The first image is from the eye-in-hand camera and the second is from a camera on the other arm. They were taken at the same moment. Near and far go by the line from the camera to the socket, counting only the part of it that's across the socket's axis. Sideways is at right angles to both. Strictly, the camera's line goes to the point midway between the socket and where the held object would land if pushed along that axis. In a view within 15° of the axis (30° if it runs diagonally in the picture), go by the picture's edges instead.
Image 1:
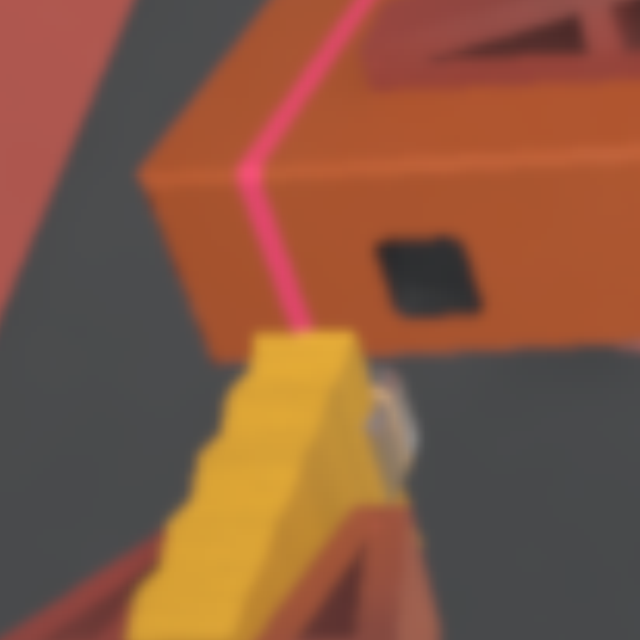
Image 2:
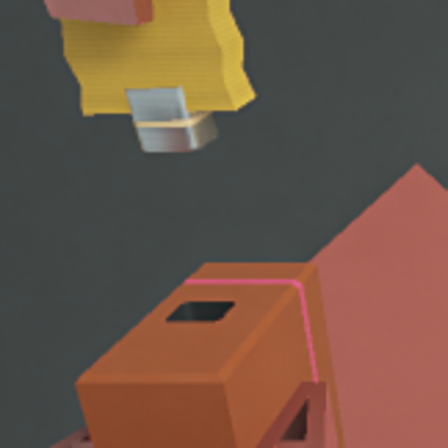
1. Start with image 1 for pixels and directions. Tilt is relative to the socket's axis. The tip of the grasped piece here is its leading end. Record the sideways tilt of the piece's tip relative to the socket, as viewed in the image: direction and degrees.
Left, 4°
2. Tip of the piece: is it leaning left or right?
Left.
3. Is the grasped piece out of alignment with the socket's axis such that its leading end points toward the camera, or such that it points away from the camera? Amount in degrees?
0°
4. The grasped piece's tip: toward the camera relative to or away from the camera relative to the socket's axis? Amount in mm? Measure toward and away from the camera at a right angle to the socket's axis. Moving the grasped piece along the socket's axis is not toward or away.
toward, 3.4 mm
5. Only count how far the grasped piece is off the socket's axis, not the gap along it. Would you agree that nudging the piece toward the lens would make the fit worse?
Yes
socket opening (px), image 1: [429, 278]
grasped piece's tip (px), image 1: [356, 407]
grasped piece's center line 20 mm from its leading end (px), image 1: [292, 573]
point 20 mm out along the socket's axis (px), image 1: [362, 406]
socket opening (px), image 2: [201, 311]
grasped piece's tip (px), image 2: [181, 143]
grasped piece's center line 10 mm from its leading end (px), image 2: [160, 66]
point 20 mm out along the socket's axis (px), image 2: [171, 175]
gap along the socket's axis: 24.7 mm
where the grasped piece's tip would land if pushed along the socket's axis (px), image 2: [216, 316]
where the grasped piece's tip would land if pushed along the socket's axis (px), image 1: [440, 246]
